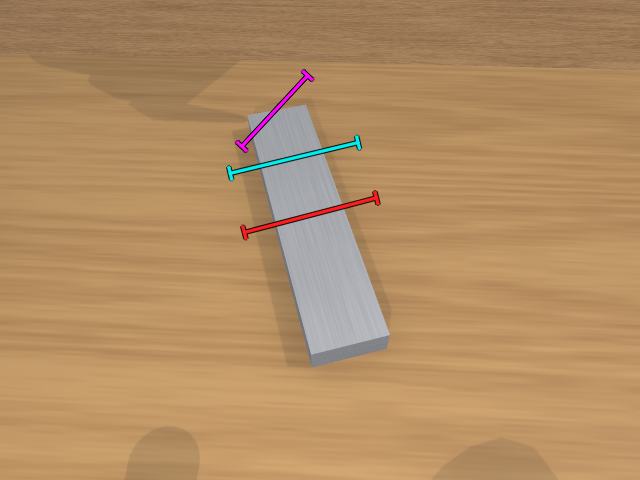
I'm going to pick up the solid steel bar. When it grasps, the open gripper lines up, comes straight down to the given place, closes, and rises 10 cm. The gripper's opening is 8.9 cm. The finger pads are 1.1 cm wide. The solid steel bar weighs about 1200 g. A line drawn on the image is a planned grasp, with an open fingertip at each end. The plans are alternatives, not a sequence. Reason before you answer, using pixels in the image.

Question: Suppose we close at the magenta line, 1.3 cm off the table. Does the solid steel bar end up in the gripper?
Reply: Open fingertips: (241, 146) and (307, 75)
Way in: clear.
The fingers overlap it by 0.5 cm from their tips.
They meet a corner or a slope.
That's too steep for friction to hold.
Answer: No.

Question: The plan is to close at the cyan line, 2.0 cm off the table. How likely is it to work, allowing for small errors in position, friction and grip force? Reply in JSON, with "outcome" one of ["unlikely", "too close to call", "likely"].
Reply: Open fingertips: (230, 173) and (358, 142)
Way in: clear.
Between the pads: nothing. They close 0.2 cm short of it.
Answer: {"outcome": "unlikely"}
